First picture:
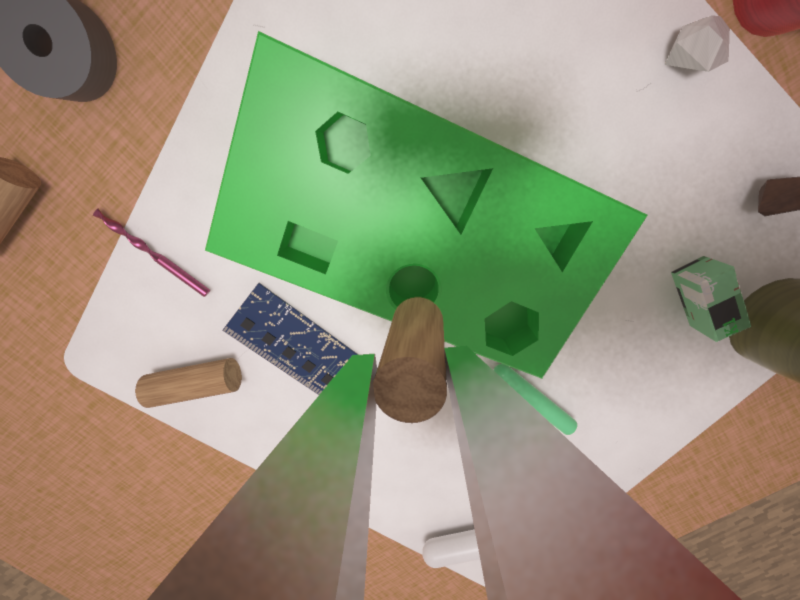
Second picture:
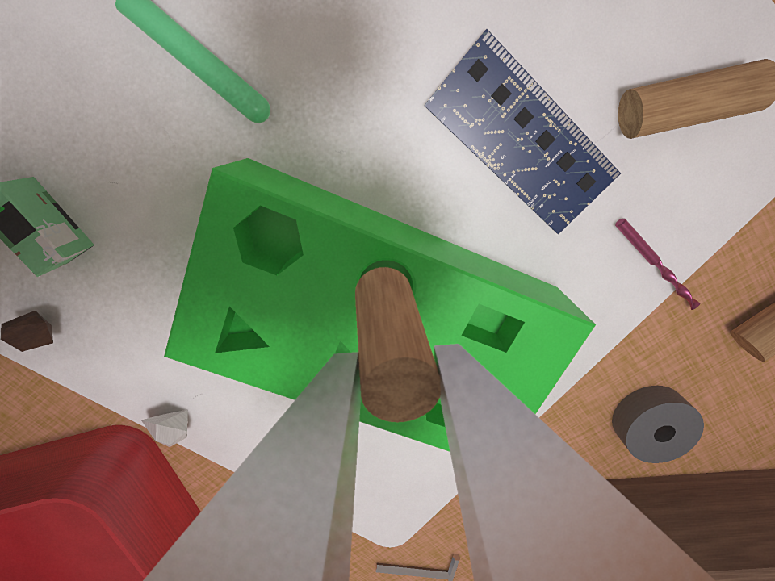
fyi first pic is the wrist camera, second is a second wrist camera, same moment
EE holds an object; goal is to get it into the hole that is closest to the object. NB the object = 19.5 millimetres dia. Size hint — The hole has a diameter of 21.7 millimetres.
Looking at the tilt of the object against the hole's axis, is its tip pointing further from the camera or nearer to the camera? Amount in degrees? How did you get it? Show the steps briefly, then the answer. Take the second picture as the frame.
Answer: If it were straight, the object would be seen about 22° from end-on
It's seen about 27° from end-on
Its rear end leans 27 - 22 = 5° further from the camera, so its tip points nearer to the camera
So: Nearer, 5°
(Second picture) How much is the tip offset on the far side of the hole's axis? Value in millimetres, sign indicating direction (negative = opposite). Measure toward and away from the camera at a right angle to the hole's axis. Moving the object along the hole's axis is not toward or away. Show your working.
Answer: The second picture: tip at [383, 293], hole at [385, 287]
The first picture: tip at [418, 321], hole at [413, 290]
Let g be the gap along the axis, d the offset away from the second picture's camera, and s the offset to the right in the second picture
s ≈ -1.0 mm
In the second picture it looks 2.0 mm out along the axis: 0.37 g + 0.93 d + 0.01 s = 2.0
In the first picture it looks 12.1 mm out along the axis: 0.35 g - 0.93 d - 0.1 s = 12.1
Solving: g = 19.5 mm, d = -5.6 mm
So: -5.6
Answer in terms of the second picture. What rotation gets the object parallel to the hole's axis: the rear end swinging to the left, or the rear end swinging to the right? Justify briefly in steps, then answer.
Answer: Tip at [383, 293]
50 mm back along its center line: [400, 385]
If it were straight, that would be at [382, 373]
The difference has a component of 18.3 px to the right
At about 4.16 px/mm, that's 18.3 / 4.16 = 4.4 mm
Its rear end leans asin(4.4 / 50) = 5° that way, so its tip points to the left
So: Left
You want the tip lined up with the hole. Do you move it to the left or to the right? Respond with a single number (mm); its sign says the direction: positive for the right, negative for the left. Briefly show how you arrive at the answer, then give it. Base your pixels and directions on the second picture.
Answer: Tip at [383, 293], hole at [385, 287]
Gap along the axis ≈ 19.6 mm
Pushed straight in, it lands at [383, 273]
Its miss has a component of 2.5 px to the left
Scale that way ≈ 2.53 px/mm
Offset = 2.5 / 2.53 = 1.0 mm
So: 1.0
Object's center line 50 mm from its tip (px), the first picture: [410, 386]
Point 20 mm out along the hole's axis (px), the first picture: [415, 308]
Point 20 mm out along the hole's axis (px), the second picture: [385, 308]
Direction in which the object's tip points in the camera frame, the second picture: [-0.09, -0.44, 0.89]
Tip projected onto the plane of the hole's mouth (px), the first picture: [416, 302]
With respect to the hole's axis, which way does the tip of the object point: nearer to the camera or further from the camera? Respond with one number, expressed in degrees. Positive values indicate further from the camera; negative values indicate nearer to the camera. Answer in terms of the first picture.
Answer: 5
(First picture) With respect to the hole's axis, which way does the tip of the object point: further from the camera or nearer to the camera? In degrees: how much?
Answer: Further, 5°
